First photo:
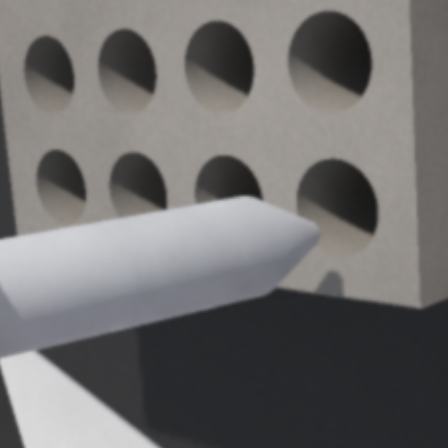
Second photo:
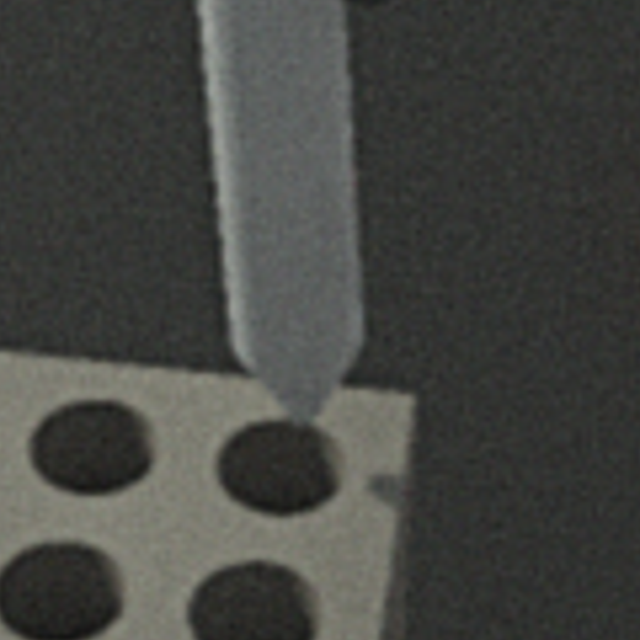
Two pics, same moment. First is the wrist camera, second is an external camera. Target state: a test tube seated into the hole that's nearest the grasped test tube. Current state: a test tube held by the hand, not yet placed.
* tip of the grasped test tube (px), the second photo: (303, 412)
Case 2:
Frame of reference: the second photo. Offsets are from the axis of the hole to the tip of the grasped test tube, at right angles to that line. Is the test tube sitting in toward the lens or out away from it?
out
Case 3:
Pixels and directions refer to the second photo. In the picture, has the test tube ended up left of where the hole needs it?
No
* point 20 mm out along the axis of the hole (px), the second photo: (283, 341)
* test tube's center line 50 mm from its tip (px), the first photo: (29, 292)
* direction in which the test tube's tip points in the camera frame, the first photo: [0.84, -0.18, 0.51]
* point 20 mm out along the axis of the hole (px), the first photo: (242, 236)
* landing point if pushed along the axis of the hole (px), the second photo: (302, 458)
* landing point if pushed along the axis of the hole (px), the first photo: (345, 223)
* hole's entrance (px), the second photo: (281, 466)
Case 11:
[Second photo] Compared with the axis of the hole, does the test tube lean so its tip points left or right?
right
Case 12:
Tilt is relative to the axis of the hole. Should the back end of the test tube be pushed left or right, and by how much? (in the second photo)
Right, 4°
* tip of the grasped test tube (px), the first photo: (311, 233)
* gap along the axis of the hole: 8 mm
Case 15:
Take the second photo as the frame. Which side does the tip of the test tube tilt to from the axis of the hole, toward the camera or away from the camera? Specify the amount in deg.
away, 1 degree
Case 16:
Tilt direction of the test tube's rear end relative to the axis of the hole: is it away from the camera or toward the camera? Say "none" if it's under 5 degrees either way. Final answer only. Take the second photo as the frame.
none
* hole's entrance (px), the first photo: (336, 207)
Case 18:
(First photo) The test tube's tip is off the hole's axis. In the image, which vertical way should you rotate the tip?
Up
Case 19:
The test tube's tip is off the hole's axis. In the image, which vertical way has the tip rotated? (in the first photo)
Down
